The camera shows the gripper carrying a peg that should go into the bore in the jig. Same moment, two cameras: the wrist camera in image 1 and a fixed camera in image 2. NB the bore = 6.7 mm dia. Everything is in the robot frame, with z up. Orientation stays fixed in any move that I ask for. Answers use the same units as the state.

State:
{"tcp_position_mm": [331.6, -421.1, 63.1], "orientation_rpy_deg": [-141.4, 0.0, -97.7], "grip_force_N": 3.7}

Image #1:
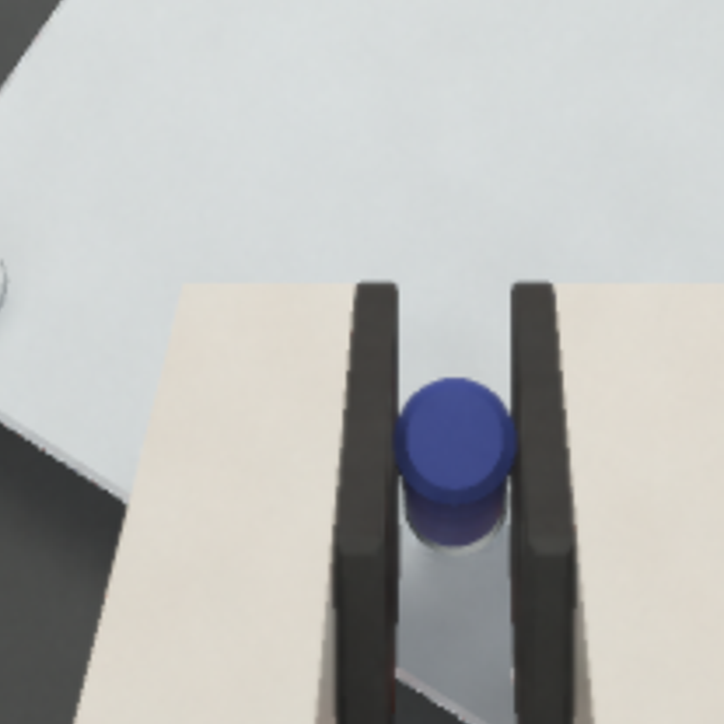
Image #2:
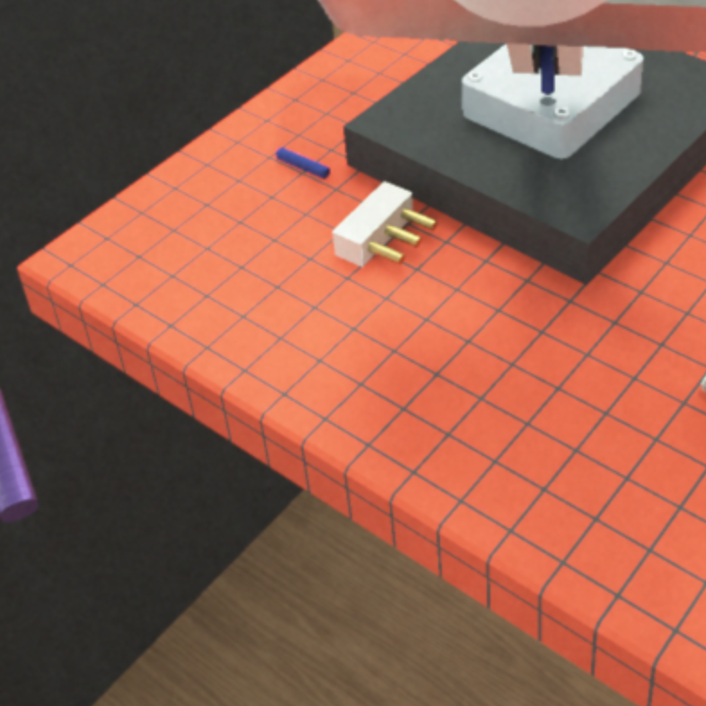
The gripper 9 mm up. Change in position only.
[0.0, 0.0, 9.0]
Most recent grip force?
3.7 N
